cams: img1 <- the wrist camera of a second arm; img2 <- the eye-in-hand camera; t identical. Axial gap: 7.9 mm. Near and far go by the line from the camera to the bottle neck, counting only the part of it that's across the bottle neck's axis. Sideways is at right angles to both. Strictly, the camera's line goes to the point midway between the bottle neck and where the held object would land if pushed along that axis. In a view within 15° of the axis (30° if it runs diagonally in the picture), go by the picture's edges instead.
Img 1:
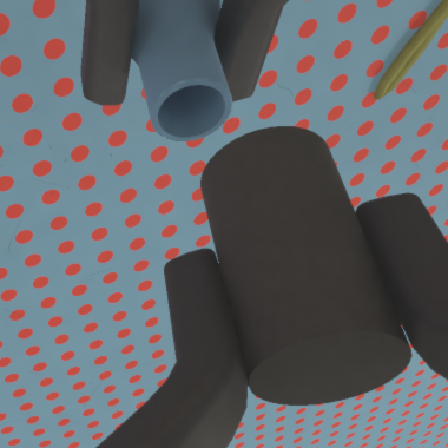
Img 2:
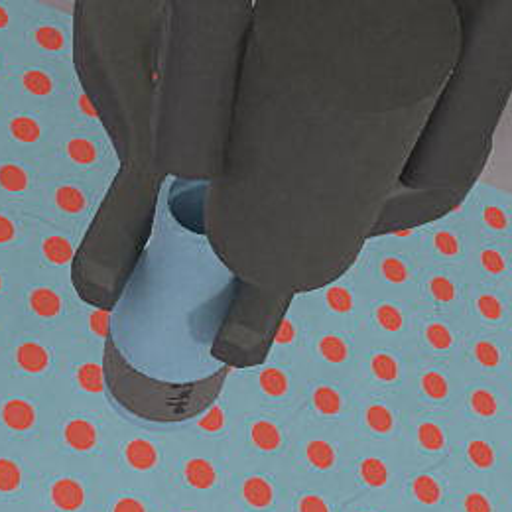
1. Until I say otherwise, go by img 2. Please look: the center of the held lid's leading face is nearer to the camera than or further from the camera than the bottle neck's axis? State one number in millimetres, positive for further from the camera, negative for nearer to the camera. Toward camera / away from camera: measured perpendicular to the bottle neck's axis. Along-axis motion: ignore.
-5.2
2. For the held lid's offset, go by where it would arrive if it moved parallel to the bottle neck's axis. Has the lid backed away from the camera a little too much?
No
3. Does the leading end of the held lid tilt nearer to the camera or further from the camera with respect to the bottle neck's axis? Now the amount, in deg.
1° further
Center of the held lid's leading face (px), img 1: [263, 172]
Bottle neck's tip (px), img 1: [191, 112]
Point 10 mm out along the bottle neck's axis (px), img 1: [205, 162]
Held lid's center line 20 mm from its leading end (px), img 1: [302, 292]
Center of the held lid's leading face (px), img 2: [283, 222]
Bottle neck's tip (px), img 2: [207, 200]
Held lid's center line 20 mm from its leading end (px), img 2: [327, 105]
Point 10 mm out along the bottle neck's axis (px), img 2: [221, 148]
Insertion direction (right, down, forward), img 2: [-0.05, 0.34, 0.94]
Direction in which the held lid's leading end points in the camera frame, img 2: [-0.04, 0.33, 0.94]
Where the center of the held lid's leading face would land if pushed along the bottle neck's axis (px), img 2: [269, 260]
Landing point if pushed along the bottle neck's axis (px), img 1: [250, 133]
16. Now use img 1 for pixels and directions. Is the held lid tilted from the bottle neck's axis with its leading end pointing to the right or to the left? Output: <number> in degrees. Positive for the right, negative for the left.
1
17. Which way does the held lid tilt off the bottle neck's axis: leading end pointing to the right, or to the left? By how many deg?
1° right
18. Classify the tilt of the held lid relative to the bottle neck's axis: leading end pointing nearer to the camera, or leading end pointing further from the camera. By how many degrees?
1° nearer
